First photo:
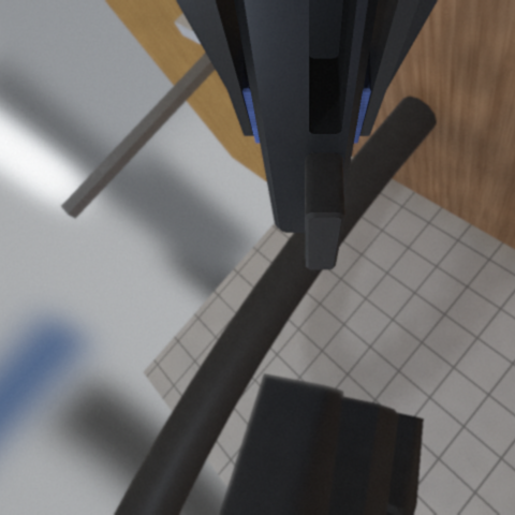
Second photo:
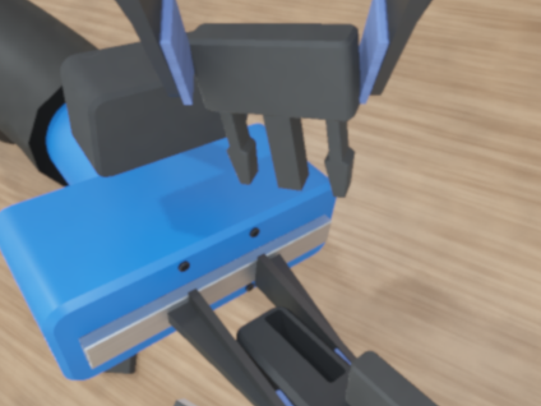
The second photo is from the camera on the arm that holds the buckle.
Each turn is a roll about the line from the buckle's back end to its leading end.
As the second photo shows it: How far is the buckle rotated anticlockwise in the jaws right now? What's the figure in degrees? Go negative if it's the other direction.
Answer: -22
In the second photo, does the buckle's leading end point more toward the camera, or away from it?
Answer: Away
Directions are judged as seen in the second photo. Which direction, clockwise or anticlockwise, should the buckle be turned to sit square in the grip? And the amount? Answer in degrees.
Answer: Anticlockwise, 22 degrees
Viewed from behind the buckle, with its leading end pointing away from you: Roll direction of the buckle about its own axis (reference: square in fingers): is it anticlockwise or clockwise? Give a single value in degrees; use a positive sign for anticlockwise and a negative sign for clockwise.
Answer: -22
